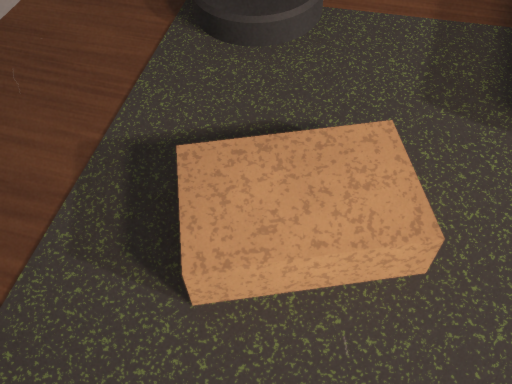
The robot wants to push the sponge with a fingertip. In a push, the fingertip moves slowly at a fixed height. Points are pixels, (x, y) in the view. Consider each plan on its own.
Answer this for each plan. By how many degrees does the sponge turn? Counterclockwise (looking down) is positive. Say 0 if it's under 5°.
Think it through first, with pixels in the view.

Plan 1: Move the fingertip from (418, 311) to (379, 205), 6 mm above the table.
Center of mass: (297, 207)
Looking along the push, its line passes 39 mm right of the center of mass.
Pushing on the right turns it counterclockwise.
Answer: 31

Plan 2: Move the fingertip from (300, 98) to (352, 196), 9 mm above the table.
Center of mass: (297, 207)
Looking along the push, its line passes 28 mm left of the center of mass.
Pushing on the left turns it clockwise.
Answer: -33

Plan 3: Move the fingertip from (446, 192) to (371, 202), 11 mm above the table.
Center of mass: (297, 207)
Looking along the push, its line passes 1 mm left of the center of mass.
That leaves almost no lever to turn it.
Answer: 0

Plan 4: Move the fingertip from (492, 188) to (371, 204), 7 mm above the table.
Center of mass: (297, 207)
Looking along the push, its line passes 1 mm right of the center of mass.
That leaves almost no lever to turn it.
Answer: 0
